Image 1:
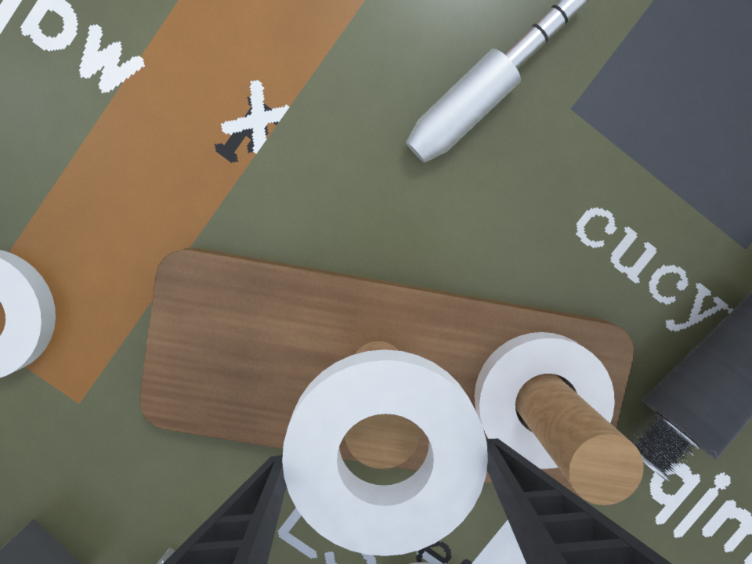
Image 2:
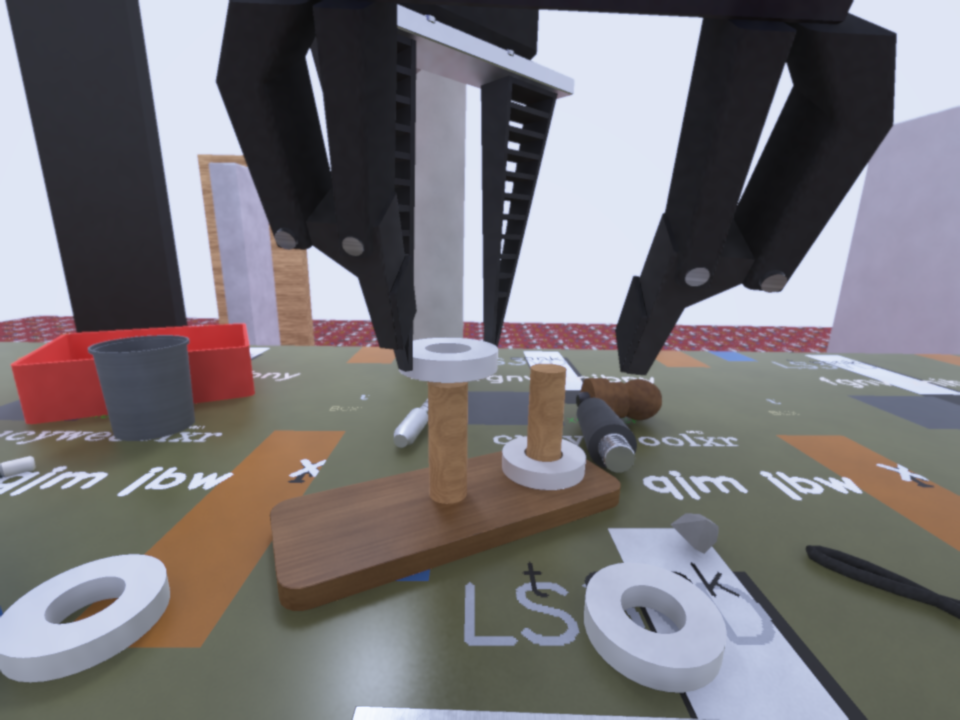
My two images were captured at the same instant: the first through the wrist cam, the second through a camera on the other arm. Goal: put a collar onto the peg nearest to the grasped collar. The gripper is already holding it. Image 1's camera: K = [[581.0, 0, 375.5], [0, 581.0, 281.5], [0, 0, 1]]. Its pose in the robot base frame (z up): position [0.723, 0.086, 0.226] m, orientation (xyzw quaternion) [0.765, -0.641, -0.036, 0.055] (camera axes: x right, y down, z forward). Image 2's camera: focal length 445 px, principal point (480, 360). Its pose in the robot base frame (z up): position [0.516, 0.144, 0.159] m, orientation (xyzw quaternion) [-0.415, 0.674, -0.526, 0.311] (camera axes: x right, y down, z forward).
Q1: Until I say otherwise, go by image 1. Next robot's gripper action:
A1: It's lined up and straight, so guide it straight on.
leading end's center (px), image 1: (384, 442)
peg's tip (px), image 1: (382, 432)
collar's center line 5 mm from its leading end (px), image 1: (384, 452)
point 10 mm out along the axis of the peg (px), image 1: (383, 452)
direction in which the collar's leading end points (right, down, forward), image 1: [-0.02, -0.13, 0.99]
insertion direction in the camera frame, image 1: [-0.02, -0.13, 0.99]
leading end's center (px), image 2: (448, 368)
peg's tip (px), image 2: (448, 381)
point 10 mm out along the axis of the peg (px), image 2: (448, 357)
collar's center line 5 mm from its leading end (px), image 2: (448, 356)
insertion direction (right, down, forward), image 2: [-0.02, 0.97, 0.25]
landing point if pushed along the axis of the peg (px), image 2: (448, 381)
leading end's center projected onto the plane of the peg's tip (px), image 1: (383, 432)
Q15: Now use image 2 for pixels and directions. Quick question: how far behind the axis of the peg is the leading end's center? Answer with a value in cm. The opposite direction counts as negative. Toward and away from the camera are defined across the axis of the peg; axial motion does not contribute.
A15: 0.0
